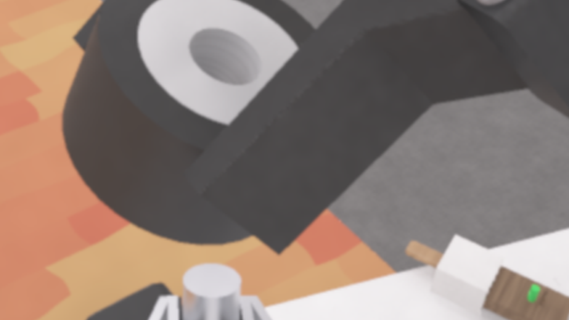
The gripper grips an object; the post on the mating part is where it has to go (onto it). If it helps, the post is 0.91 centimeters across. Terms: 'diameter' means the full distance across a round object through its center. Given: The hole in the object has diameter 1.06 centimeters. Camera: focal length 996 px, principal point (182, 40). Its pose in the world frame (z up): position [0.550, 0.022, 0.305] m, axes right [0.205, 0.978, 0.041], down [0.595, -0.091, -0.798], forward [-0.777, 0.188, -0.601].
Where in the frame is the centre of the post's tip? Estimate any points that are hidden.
(211, 280)
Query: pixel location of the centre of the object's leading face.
(178, 144)
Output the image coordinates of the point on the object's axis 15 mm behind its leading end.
(213, 78)
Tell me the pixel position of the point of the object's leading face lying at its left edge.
(61, 115)
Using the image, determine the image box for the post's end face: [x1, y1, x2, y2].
[183, 263, 240, 297]
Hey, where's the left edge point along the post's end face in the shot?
(183, 279)
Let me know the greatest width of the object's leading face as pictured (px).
242 px
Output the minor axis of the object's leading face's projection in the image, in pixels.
175 px
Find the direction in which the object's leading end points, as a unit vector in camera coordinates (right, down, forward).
[-0.33, 0.69, 0.65]
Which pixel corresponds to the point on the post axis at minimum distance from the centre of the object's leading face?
(214, 146)
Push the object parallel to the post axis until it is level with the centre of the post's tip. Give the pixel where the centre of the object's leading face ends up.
(177, 277)
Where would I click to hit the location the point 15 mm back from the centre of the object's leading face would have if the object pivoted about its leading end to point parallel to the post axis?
(179, 51)
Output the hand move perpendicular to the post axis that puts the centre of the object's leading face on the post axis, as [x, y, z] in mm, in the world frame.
[1.6, 5.2, 0.3]
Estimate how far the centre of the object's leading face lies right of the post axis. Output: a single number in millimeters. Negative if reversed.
-5
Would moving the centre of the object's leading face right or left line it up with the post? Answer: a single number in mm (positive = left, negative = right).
-5
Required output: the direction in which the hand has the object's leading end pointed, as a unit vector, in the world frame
[-0.16, -0.26, -0.95]
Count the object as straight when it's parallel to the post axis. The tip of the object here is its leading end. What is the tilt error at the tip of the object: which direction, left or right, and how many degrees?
Left, 19.4°
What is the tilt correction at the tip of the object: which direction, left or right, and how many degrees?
Right, 19.4°
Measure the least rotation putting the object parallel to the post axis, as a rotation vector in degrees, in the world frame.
[14, -25, 5]
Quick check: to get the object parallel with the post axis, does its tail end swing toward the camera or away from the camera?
away
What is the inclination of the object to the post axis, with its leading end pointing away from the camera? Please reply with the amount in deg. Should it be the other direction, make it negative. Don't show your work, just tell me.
+21.8
